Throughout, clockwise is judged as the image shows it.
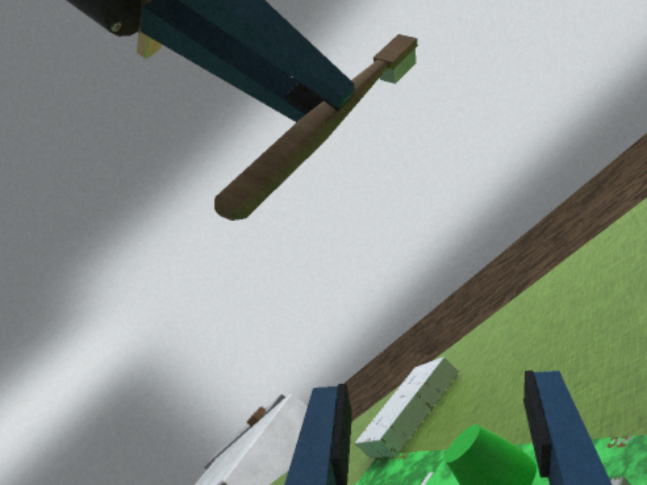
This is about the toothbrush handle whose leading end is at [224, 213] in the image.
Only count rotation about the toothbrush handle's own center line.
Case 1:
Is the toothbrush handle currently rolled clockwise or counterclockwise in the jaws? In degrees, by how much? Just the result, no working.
Counterclockwise, 29.7 deg
